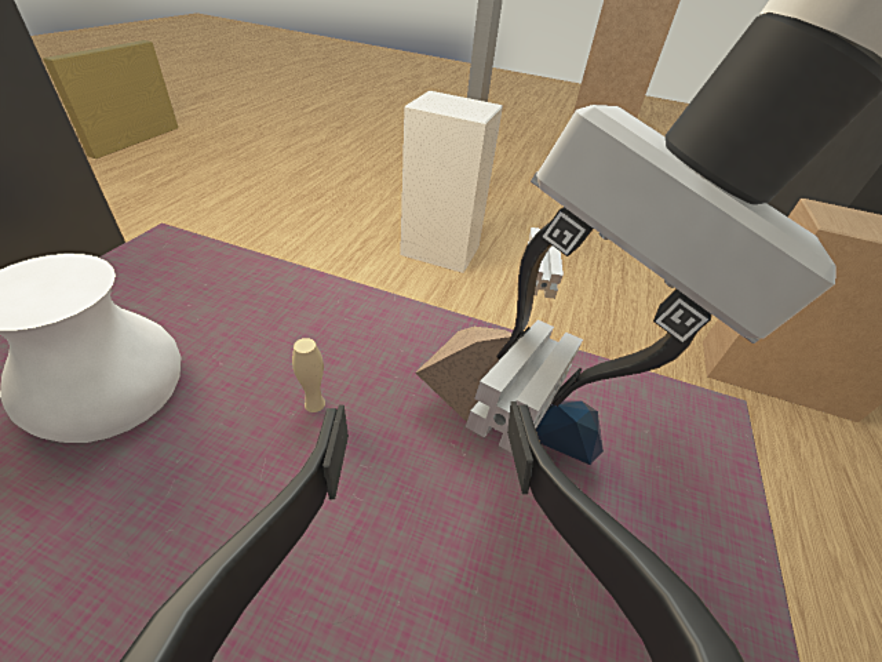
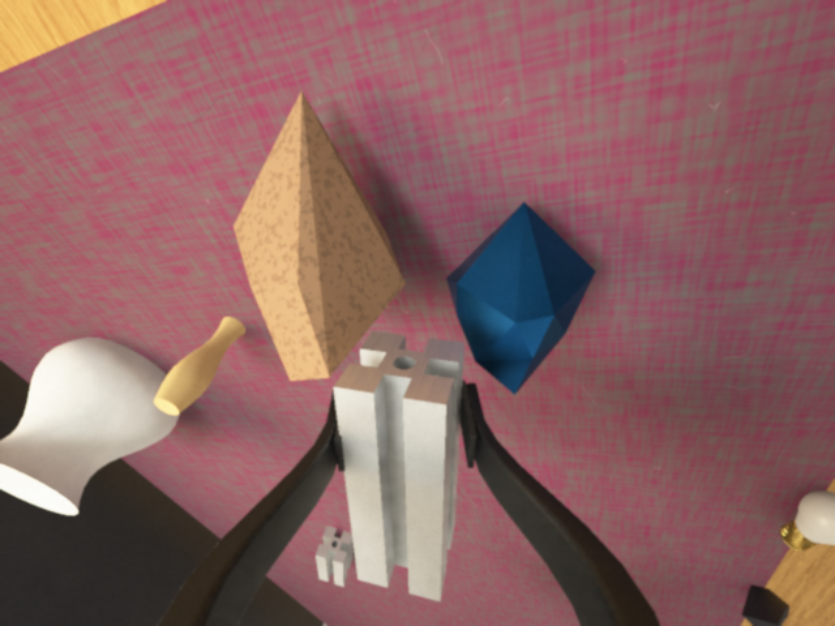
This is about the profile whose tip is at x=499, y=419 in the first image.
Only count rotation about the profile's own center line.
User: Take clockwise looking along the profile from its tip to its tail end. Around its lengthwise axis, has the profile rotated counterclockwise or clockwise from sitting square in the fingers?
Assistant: Counterclockwise
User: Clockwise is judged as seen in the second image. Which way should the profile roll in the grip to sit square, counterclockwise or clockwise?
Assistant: Counterclockwise
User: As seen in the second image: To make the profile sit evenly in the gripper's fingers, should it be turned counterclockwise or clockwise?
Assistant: Counterclockwise
